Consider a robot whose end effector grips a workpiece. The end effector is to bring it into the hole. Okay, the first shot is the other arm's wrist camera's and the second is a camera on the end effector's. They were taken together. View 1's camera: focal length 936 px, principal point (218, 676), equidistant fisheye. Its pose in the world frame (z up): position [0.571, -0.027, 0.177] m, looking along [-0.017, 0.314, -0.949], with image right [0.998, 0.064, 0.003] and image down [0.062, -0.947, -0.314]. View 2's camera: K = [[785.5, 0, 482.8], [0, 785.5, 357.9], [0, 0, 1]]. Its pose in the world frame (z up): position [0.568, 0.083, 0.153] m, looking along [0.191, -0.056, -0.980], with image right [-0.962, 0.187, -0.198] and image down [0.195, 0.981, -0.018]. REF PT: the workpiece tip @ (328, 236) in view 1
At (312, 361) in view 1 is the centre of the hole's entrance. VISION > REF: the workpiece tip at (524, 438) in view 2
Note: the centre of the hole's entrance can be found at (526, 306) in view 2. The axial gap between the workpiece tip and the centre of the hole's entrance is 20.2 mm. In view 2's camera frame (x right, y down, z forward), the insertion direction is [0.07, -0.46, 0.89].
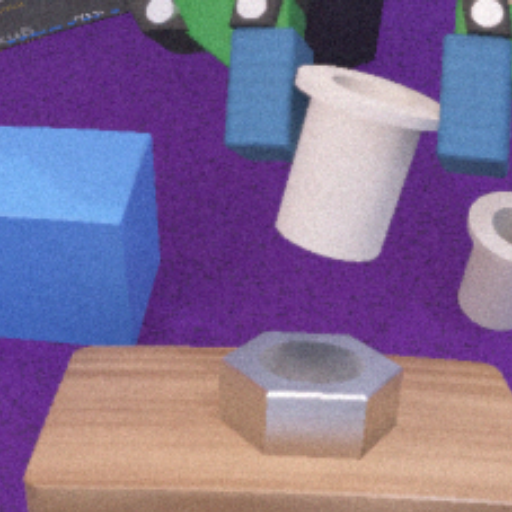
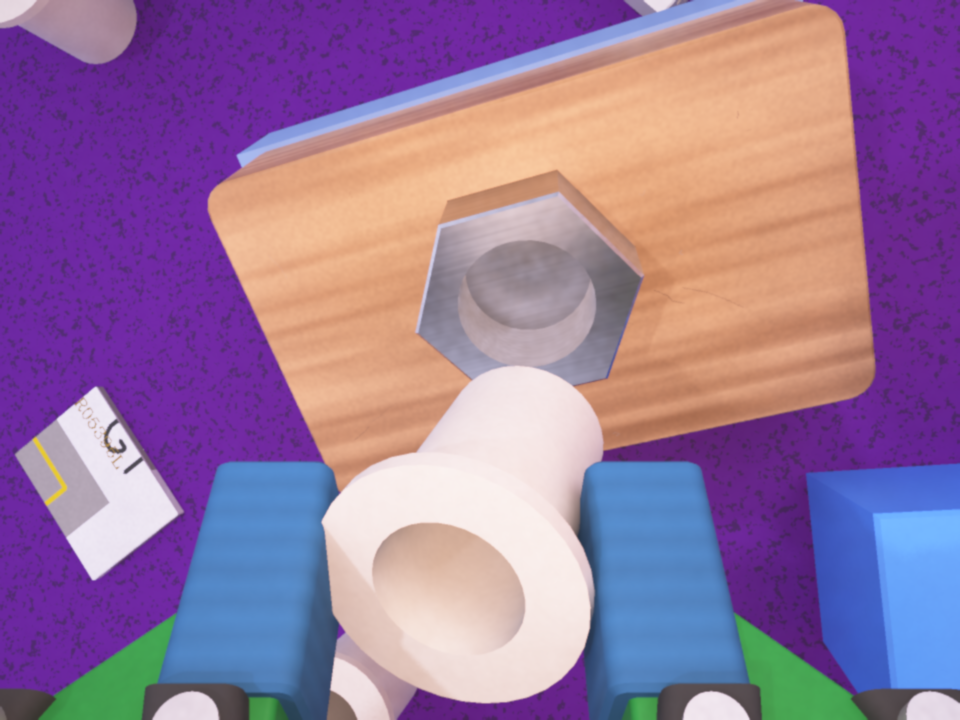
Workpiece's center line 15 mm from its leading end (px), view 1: (353, 155)
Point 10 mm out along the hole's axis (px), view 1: (316, 306)
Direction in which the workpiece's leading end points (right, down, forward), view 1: [-0.21, 0.63, 0.75]
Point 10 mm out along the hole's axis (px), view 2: (525, 339)
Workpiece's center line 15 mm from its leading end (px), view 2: (486, 512)
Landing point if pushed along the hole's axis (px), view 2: (527, 356)
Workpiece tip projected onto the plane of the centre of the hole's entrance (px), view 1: (320, 345)
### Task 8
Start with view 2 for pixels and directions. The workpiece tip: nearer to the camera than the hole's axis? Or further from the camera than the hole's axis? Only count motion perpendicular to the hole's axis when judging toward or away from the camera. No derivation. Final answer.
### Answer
Further
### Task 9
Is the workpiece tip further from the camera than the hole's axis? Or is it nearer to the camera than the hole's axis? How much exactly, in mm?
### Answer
7.4 mm further
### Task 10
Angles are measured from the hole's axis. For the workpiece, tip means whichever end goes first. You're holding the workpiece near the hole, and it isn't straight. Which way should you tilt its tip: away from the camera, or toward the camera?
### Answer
toward
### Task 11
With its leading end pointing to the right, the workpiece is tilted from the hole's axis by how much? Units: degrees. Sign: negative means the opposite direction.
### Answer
+13
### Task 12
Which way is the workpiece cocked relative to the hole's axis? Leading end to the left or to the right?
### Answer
Right
